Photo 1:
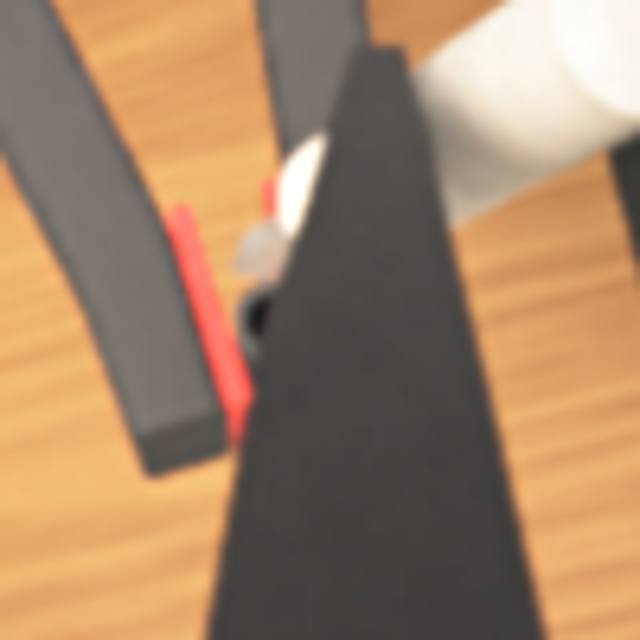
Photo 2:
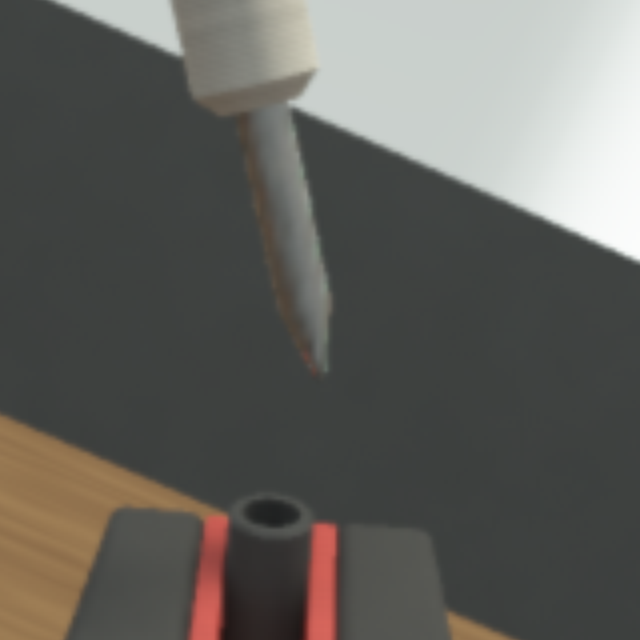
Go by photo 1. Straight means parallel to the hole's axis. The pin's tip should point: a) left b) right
b
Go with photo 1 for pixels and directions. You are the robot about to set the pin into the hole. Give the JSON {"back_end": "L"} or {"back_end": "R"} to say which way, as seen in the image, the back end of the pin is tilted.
{"back_end": "R"}
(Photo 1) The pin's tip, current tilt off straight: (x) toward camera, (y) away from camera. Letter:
y
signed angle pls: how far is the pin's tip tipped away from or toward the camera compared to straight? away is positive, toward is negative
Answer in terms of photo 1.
+5°
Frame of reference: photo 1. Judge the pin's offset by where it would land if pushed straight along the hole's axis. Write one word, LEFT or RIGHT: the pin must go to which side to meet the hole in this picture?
RIGHT
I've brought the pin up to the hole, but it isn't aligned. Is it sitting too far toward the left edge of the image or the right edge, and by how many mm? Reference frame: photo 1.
The left edge, 3.8 mm
